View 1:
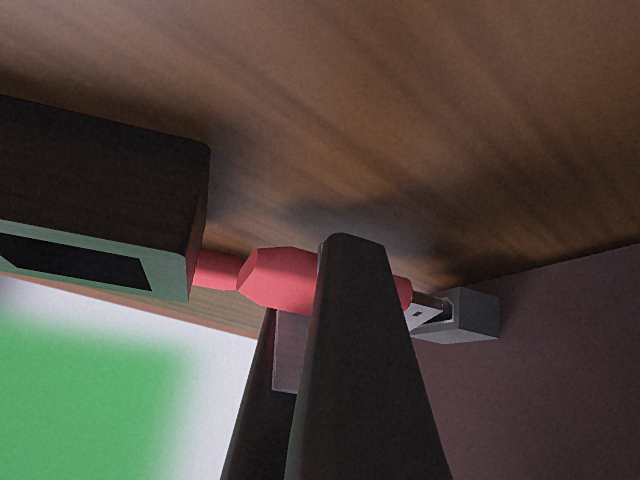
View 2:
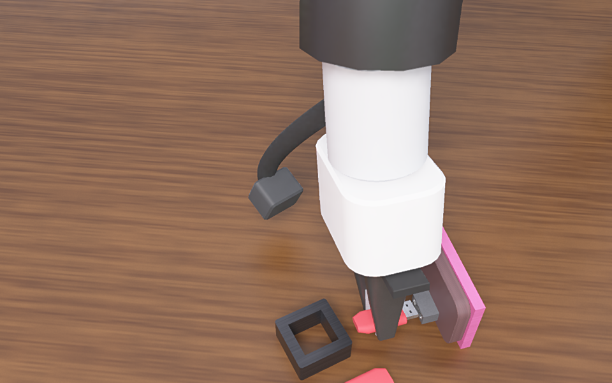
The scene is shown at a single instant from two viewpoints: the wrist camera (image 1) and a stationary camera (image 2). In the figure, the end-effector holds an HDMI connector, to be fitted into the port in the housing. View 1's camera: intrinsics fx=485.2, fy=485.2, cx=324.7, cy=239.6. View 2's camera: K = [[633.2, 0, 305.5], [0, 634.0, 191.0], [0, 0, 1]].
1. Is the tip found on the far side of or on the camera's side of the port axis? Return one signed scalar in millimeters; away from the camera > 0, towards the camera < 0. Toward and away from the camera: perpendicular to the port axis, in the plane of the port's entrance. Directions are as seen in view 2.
-1
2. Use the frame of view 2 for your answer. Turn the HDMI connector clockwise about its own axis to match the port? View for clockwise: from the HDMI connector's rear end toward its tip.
Yes
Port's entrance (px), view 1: [431, 312]
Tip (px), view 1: [423, 313]
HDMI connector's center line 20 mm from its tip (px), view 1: [346, 294]
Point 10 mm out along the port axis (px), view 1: [395, 303]
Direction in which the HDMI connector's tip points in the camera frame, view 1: [0.89, 0.26, 0.37]
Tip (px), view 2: [414, 309]
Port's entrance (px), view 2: [417, 309]
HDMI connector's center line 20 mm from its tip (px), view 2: [387, 316]
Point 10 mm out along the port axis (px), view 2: [403, 312]
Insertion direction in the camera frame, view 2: [0.96, -0.20, 0.17]
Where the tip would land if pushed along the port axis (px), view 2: [417, 308]
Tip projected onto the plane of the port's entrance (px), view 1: [431, 315]
